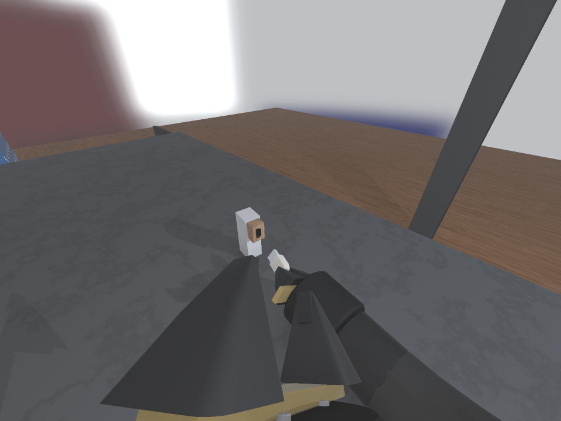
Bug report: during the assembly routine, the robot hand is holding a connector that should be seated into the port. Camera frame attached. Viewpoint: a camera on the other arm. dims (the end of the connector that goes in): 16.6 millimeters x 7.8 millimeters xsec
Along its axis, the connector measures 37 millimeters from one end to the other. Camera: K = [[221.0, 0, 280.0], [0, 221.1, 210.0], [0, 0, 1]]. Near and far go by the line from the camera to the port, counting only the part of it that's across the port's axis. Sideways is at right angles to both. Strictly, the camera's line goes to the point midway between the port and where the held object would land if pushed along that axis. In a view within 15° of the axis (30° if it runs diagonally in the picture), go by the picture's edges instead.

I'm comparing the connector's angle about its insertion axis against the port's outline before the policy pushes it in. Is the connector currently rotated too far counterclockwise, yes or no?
No.

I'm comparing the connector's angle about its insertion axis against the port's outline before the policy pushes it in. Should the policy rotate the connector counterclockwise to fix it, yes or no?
Yes.

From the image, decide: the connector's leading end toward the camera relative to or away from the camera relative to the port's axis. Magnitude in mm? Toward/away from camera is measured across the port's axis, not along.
Can't tell exactly from this view: somewhere between 9.0 mm away and 19.0 mm away. A closer look or another angle would help.

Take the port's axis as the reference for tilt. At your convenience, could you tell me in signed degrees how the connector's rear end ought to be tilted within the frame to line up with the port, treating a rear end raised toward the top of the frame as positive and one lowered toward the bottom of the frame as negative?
+10°

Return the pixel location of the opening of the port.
(258, 233)

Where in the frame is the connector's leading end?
(272, 253)

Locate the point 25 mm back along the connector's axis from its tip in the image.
(280, 266)

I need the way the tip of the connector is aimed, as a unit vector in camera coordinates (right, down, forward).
[-0.46, -0.57, 0.68]

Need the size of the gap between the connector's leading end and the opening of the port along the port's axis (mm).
36.1 mm

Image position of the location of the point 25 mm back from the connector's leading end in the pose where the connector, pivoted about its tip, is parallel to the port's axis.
(282, 264)

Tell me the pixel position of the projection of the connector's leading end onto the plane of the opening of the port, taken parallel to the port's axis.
(259, 240)
